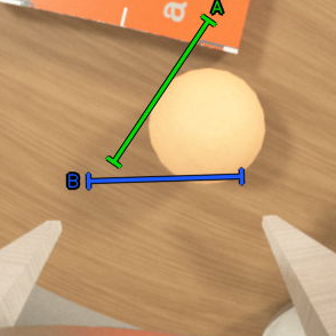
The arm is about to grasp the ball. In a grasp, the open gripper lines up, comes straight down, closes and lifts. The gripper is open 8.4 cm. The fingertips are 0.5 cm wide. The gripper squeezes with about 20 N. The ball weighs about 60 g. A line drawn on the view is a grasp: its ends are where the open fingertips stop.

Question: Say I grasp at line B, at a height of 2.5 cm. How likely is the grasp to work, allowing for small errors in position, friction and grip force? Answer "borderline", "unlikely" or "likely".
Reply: unlikely
